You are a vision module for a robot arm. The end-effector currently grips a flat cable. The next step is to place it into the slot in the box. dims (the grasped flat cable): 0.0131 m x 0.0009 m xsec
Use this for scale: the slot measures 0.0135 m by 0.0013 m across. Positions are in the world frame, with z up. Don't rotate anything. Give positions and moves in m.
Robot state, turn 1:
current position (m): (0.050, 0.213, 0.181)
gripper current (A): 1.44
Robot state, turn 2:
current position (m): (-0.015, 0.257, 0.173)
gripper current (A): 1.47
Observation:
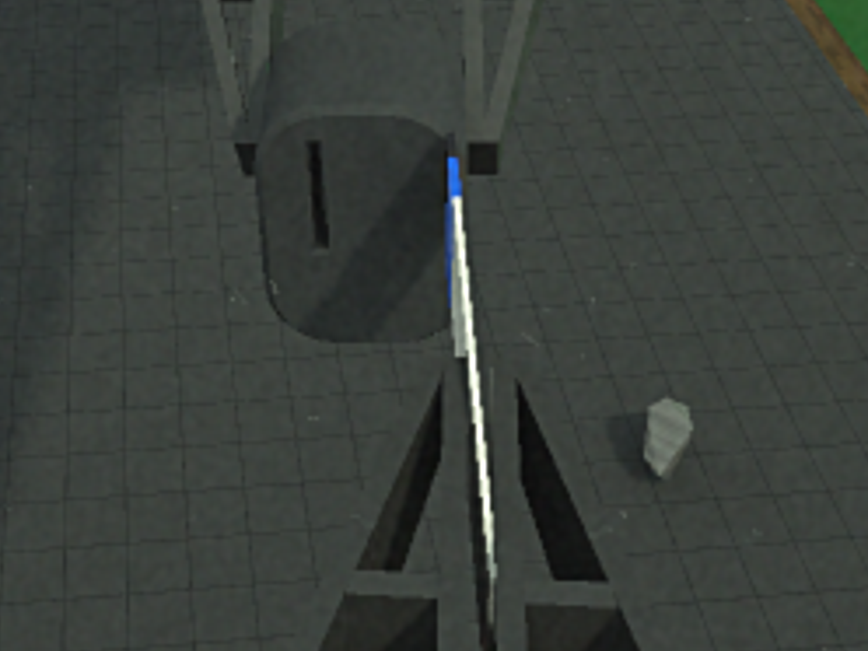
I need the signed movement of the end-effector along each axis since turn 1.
(-0.065, 0.044, -0.008)
